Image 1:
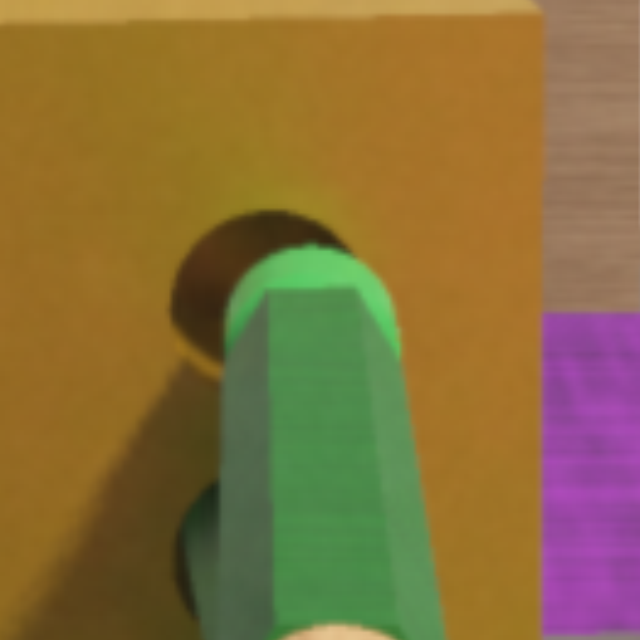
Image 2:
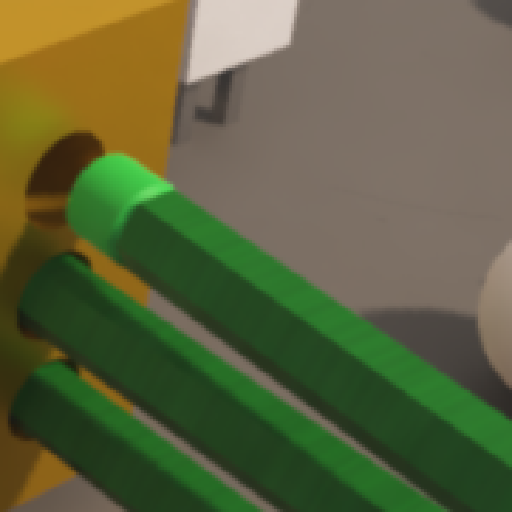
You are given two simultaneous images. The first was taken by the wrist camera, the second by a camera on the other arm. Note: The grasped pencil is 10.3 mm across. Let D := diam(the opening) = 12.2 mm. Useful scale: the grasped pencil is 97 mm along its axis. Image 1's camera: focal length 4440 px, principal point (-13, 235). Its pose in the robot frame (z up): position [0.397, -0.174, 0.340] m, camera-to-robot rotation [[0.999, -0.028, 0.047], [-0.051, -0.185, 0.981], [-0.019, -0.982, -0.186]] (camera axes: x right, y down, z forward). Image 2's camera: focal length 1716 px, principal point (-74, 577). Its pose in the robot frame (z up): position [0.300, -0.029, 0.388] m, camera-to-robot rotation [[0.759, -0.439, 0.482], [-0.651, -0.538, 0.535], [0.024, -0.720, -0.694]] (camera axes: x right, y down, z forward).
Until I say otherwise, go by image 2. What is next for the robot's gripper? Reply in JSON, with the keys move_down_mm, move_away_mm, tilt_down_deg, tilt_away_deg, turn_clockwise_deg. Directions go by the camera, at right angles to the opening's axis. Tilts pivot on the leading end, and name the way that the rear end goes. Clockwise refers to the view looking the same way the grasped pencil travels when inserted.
{"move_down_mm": 0.9, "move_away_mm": -2.1, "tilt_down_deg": -2, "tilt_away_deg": 3, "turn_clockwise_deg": 0}
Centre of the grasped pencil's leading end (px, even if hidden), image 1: (310, 328)
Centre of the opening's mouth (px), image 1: (269, 308)
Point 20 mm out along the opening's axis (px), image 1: (295, 380)
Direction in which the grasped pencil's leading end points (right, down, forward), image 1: [0.06, -0.18, 0.98]
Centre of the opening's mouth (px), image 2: (65, 181)
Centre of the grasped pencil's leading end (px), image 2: (96, 191)
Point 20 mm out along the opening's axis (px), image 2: (188, 260)
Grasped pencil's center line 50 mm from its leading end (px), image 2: (417, 422)
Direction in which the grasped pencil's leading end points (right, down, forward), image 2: [-0.56, -0.58, 0.59]
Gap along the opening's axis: 3.0 mm
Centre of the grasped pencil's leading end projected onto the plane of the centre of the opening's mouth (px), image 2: (79, 180)
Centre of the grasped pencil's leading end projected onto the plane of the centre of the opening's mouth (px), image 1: (306, 318)

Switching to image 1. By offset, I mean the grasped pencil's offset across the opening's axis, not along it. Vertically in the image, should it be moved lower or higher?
Higher
